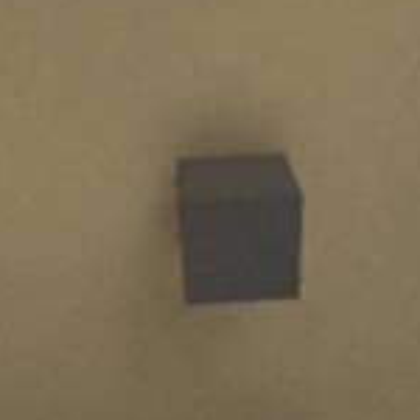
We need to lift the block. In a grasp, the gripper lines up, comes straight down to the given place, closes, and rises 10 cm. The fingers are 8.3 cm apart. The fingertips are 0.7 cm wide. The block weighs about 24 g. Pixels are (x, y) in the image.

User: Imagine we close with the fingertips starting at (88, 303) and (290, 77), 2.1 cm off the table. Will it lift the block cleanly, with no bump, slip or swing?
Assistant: No.
